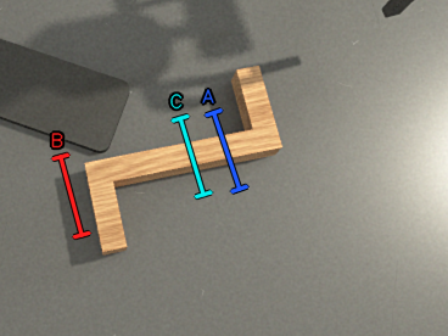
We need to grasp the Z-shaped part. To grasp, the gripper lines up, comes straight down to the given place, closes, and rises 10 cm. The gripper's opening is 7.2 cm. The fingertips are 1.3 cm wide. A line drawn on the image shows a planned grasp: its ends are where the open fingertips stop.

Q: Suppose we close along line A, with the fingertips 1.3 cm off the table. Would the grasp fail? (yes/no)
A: no
